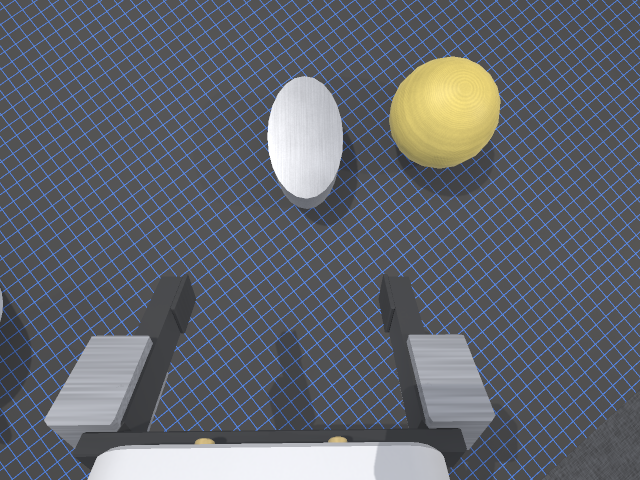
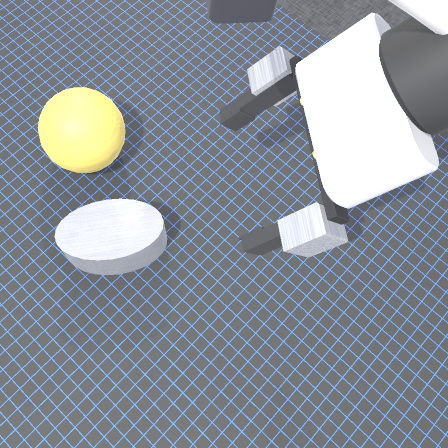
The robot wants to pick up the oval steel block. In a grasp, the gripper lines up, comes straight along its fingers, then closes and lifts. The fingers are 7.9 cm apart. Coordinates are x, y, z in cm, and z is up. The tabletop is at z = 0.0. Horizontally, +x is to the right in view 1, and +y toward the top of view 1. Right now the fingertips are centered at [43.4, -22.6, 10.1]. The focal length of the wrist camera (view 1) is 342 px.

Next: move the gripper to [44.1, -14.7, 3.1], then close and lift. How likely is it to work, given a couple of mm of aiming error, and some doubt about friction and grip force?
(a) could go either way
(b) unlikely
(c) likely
a
